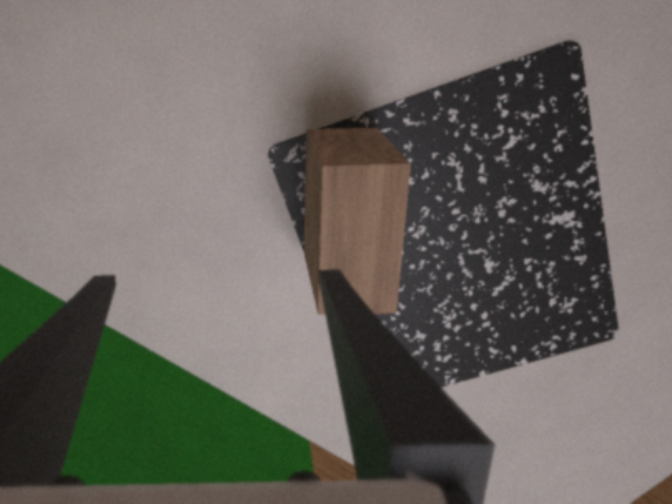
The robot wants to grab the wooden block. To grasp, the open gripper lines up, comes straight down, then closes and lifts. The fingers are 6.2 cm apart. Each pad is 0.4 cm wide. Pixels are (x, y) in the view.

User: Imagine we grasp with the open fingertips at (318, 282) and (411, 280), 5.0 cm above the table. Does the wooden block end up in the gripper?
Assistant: No.
